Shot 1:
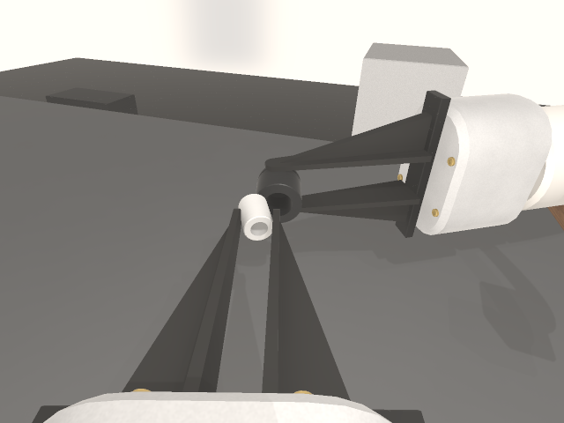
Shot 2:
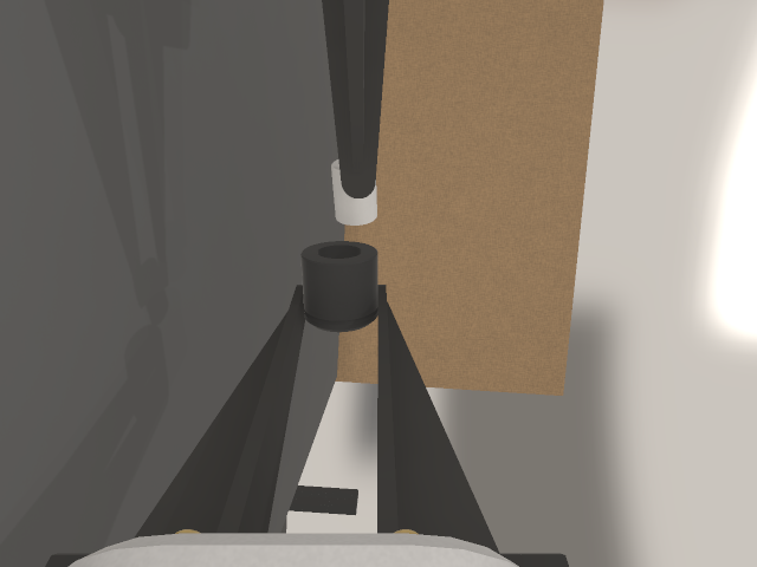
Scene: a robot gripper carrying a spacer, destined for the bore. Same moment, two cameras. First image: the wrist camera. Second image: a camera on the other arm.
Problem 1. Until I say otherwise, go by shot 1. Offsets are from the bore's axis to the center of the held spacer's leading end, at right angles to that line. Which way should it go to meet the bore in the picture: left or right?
Right

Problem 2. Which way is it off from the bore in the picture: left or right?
Left

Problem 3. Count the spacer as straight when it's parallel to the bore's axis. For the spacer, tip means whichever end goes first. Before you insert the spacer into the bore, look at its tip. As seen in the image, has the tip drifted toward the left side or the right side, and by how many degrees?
The left side, 14 degrees

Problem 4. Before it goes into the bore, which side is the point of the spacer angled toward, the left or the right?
It's angled toward the left.

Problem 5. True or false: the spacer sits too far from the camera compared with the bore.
False

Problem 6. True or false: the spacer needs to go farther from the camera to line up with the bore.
True
